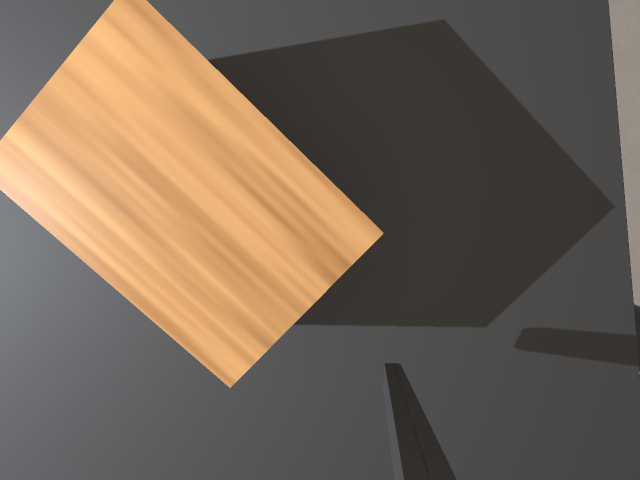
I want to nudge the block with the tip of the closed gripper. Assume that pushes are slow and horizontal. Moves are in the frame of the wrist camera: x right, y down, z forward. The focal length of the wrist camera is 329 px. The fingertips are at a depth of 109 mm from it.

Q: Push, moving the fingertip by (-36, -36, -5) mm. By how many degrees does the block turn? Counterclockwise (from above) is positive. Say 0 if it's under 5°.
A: 0
